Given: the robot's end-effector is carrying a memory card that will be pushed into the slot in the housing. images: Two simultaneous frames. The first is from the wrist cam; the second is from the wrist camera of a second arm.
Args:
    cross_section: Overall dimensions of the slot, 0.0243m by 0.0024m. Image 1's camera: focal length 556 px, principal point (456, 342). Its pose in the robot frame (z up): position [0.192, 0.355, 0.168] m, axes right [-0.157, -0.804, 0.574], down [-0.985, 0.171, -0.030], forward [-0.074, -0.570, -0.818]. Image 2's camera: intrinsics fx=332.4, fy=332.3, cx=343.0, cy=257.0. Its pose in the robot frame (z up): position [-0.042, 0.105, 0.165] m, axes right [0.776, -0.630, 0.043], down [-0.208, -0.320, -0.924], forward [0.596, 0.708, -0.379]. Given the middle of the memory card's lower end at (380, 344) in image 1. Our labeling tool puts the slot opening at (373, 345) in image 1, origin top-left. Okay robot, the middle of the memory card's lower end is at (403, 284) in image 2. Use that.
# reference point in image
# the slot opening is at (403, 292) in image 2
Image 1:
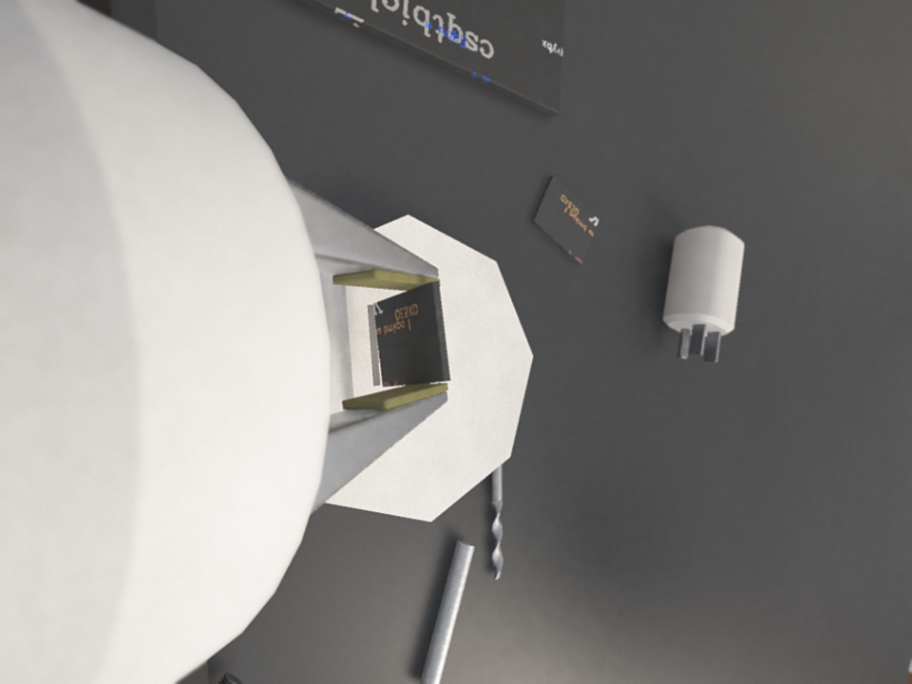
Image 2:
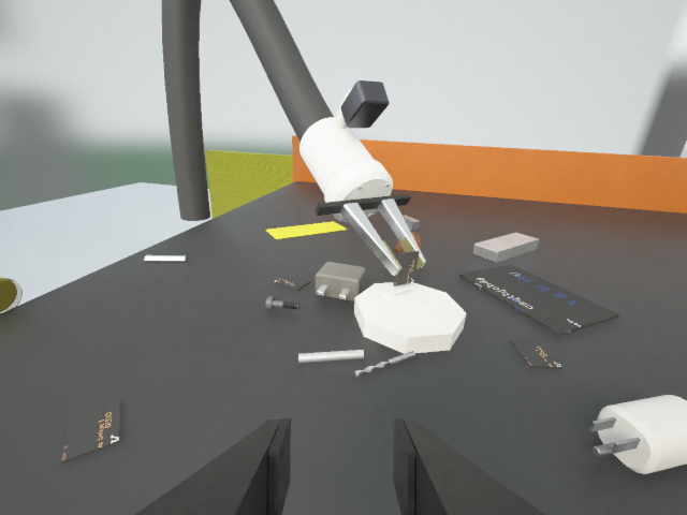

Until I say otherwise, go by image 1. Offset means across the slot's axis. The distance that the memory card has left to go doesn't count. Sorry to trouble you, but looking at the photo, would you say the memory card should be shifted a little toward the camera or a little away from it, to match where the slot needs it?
away
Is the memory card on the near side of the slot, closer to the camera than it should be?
Yes
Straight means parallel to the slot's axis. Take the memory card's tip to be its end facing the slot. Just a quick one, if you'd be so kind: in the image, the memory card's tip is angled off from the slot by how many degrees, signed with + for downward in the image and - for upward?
+4°
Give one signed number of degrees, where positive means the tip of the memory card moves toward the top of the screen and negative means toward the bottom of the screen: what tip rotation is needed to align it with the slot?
4
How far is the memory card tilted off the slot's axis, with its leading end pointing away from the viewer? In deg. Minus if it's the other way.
0
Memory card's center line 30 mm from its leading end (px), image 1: (437, 332)
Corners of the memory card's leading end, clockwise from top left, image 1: (372, 303), (379, 303), (388, 386), (382, 387)
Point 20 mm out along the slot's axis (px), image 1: (407, 343)
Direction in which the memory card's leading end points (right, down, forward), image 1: [-0.56, 0.11, 0.82]
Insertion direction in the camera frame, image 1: [-0.57, 0.03, 0.82]
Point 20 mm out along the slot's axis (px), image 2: (406, 273)
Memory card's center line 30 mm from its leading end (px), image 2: (408, 254)
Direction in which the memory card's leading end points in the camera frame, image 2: [-0.11, 0.94, 0.34]
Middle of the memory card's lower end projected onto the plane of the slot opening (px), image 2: (402, 291)
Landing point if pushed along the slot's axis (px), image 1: (368, 345)
